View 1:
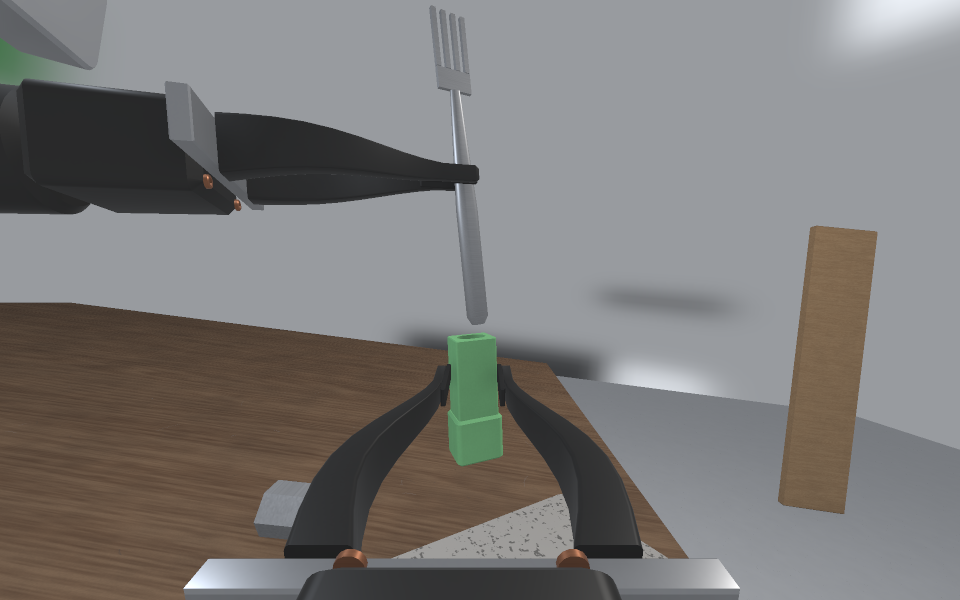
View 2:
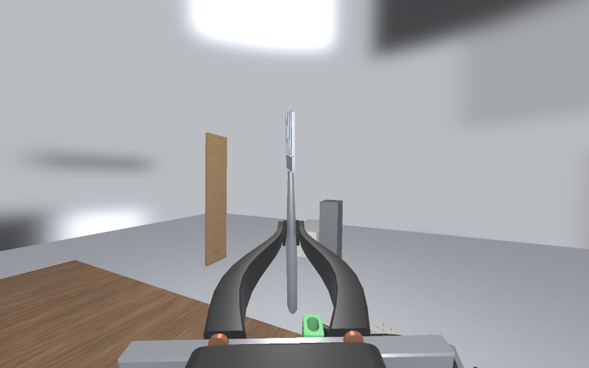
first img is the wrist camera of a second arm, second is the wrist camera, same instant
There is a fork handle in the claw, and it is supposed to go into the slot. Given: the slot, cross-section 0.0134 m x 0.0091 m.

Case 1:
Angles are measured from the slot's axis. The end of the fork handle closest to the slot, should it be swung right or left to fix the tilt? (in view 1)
It should be swung left.
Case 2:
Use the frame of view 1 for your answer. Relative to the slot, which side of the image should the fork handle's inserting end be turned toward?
Left
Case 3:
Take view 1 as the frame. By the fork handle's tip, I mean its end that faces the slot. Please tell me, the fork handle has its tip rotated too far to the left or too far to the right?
Too far to the right.
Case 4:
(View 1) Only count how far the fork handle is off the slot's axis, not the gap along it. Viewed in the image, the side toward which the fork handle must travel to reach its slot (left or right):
Left
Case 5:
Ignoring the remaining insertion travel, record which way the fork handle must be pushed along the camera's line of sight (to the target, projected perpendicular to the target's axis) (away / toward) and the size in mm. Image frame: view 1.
Toward, 18.6 mm
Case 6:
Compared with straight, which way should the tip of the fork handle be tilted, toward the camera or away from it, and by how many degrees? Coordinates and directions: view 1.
Away from the camera, 2°
